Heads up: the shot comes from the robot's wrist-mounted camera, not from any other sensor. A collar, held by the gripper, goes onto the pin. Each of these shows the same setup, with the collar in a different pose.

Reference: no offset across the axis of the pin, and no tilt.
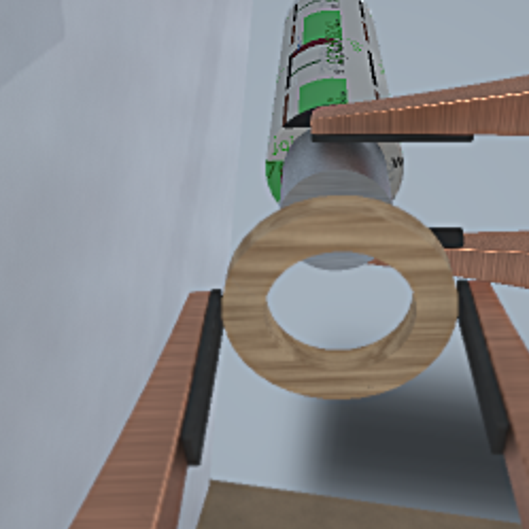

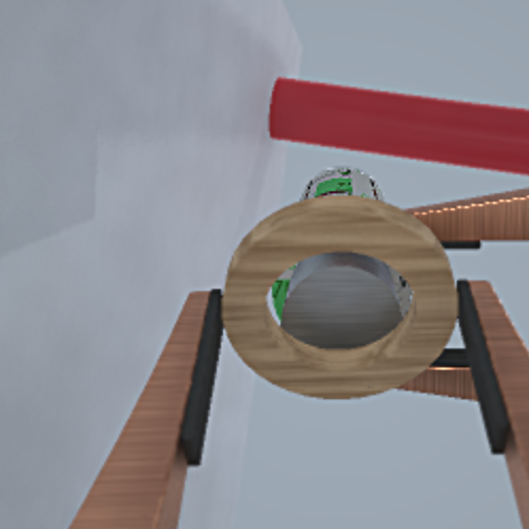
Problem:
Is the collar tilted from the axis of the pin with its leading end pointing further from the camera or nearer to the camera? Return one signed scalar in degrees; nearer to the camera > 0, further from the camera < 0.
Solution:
19.8
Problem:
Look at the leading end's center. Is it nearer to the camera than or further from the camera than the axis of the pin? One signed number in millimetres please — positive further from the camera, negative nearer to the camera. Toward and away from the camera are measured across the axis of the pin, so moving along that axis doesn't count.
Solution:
-9.2
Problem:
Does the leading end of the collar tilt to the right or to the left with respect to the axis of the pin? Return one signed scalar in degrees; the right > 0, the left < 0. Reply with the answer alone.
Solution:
-1.8
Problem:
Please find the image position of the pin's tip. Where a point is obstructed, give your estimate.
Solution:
(341, 325)
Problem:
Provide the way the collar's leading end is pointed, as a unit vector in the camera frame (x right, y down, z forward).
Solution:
[-0.02, -0.60, 0.80]
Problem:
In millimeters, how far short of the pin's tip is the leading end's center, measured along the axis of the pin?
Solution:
10.7 mm

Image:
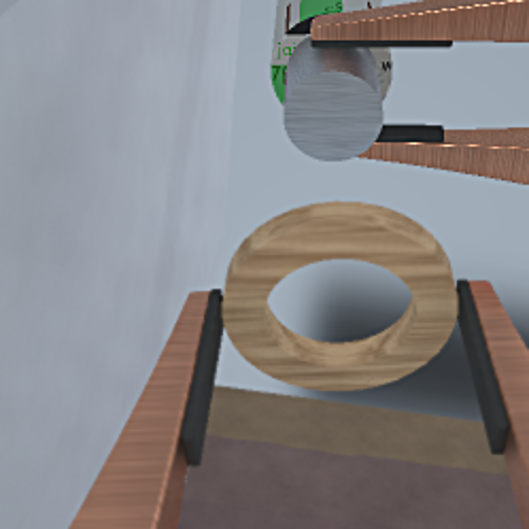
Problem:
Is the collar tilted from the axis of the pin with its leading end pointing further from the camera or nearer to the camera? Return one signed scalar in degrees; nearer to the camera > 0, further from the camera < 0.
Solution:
0.0
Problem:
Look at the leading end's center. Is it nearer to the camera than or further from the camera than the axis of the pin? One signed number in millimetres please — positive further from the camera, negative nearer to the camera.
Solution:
0.3
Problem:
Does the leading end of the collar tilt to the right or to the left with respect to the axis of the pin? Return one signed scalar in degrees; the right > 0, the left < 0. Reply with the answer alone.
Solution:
-0.1
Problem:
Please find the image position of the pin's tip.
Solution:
(333, 118)
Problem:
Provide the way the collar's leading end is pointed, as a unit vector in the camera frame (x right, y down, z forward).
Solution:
[-0.03, -0.69, 0.73]
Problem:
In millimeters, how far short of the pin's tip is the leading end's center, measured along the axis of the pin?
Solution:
56.8 mm

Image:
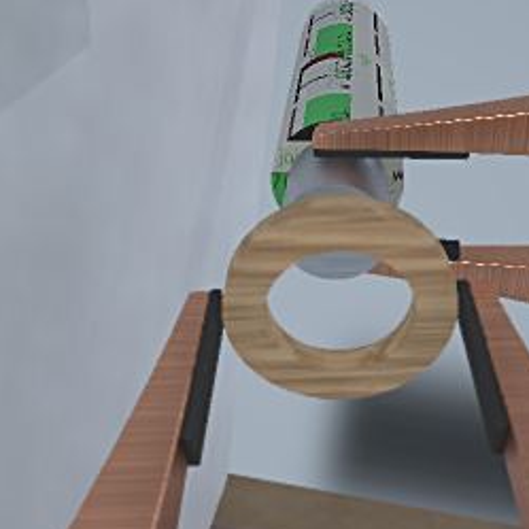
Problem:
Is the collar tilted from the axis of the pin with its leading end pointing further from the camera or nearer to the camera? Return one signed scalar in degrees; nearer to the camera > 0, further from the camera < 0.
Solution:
-0.3
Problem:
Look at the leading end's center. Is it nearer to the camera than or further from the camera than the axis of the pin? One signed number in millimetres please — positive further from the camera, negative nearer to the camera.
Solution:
-5.1
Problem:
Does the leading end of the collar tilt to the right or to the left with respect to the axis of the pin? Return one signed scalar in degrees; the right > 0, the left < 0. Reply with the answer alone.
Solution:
-2.6
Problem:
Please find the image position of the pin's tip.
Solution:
(334, 234)
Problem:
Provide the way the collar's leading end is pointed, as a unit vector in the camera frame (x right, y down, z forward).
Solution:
[-0.02, -0.60, 0.80]
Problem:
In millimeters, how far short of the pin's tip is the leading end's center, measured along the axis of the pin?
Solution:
26.9 mm

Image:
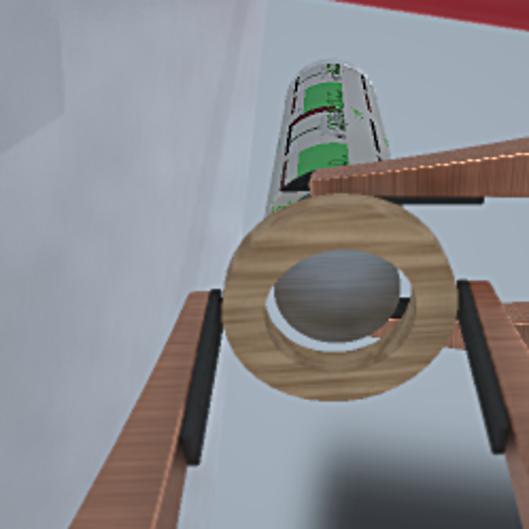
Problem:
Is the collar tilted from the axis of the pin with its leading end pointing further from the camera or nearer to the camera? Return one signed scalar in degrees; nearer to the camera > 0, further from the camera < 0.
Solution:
5.1
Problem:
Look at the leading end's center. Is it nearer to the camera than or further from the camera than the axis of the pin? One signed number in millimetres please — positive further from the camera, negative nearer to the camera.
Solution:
-3.1
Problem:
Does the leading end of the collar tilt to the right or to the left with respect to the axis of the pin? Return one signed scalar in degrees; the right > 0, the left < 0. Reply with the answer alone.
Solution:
-3.3
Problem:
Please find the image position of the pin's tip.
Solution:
(337, 290)
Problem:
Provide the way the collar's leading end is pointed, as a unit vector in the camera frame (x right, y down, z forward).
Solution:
[-0.08, -0.57, 0.82]
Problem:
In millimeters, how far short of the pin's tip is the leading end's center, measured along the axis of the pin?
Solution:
7.1 mm

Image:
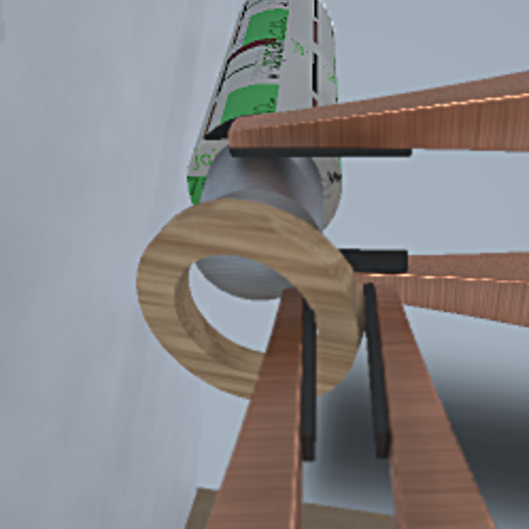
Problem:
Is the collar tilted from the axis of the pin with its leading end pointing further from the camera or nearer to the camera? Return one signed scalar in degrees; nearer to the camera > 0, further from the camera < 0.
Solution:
4.2
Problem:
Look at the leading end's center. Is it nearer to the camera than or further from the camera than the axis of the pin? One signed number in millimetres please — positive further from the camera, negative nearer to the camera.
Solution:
4.9
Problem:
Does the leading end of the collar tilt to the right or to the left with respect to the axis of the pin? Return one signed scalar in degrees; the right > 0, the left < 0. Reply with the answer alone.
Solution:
16.2
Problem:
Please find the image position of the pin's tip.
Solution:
(257, 248)
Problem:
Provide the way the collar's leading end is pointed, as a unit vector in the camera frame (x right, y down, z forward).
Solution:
[0.27, -0.59, 0.76]
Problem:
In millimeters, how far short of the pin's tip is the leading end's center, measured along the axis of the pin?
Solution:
7.5 mm

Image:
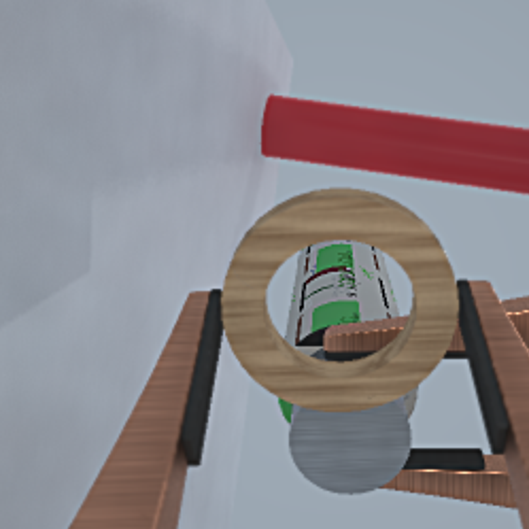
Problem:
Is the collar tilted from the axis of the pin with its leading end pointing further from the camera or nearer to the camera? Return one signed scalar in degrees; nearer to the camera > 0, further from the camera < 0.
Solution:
6.5
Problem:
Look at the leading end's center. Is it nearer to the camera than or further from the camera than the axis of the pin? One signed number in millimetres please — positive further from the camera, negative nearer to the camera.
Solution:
-28.8
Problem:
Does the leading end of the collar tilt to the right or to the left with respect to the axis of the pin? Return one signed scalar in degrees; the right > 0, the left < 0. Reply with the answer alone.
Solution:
-0.1
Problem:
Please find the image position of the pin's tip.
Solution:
(350, 441)
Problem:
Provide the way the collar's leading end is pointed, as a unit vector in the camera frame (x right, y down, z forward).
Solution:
[-0.02, -0.41, 0.91]
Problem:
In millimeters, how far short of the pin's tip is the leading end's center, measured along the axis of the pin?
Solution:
3.5 mm

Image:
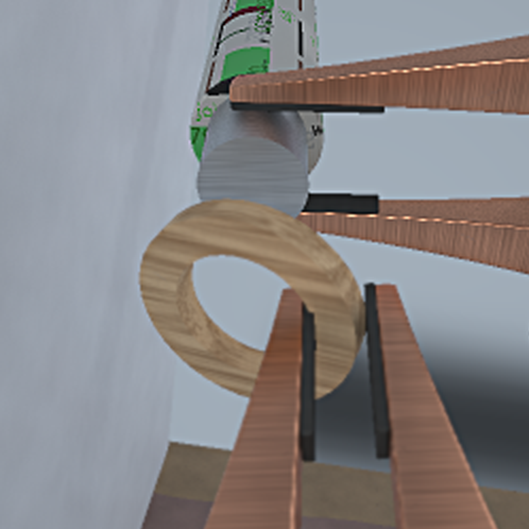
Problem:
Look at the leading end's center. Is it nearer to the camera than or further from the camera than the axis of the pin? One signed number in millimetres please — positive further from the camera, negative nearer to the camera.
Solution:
0.6
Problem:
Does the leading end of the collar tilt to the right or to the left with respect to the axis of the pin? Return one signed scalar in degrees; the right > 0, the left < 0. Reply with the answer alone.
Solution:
21.5
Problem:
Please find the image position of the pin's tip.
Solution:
(253, 187)
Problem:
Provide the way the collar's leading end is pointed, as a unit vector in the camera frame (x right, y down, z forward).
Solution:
[0.33, -0.59, 0.74]
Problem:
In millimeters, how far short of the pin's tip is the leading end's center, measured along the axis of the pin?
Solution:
33.8 mm
